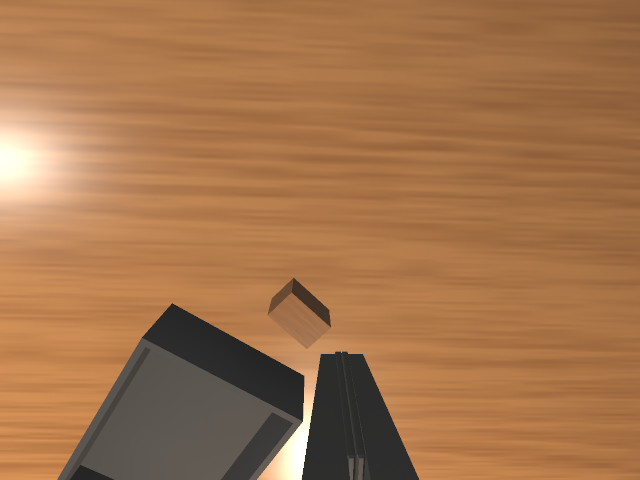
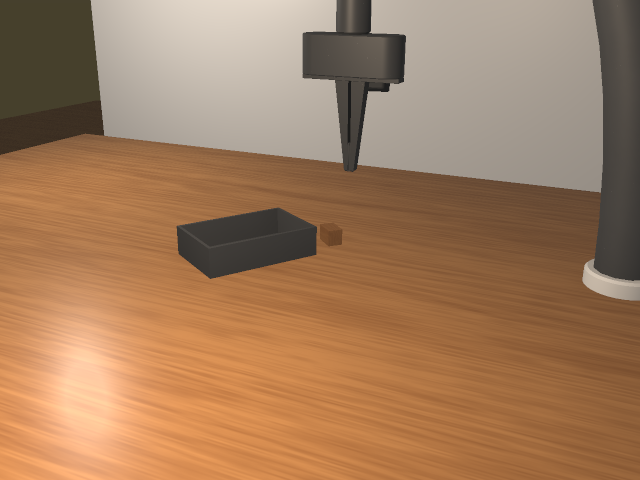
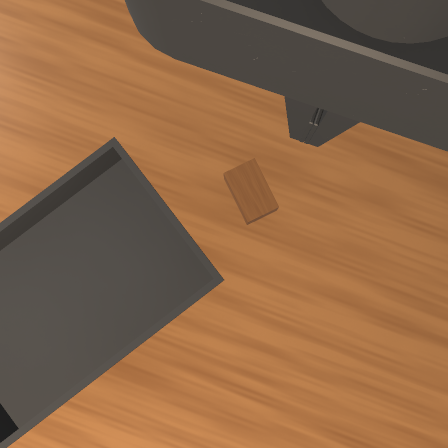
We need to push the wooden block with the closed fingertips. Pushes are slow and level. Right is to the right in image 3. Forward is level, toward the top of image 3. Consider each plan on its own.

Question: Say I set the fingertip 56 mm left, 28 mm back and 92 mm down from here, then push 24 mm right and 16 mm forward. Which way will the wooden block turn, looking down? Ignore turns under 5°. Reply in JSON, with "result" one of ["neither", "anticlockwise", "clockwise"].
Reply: {"result": "clockwise"}

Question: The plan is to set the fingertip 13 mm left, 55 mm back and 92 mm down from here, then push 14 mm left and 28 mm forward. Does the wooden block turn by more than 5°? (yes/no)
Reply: yes

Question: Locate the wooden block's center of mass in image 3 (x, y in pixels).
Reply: [250, 192]

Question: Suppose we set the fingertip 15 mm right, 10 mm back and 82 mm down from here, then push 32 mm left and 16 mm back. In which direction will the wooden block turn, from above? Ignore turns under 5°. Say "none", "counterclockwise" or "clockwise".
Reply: clockwise

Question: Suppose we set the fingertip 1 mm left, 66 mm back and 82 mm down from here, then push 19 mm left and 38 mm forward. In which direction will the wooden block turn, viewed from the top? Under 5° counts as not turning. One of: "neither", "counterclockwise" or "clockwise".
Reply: neither

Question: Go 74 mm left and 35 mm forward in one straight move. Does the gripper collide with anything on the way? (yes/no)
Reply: no

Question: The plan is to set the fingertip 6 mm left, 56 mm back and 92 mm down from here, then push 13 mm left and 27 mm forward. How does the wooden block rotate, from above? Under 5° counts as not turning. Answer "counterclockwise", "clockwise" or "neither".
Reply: neither

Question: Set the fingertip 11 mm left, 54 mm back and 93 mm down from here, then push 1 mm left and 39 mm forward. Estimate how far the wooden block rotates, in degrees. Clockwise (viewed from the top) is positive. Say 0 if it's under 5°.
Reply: -45

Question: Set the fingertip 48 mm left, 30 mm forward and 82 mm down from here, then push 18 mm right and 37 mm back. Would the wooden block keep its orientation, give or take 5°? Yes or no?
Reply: Yes

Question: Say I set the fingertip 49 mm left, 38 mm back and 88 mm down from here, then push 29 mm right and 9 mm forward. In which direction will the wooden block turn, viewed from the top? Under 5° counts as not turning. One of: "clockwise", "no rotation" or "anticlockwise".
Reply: anticlockwise
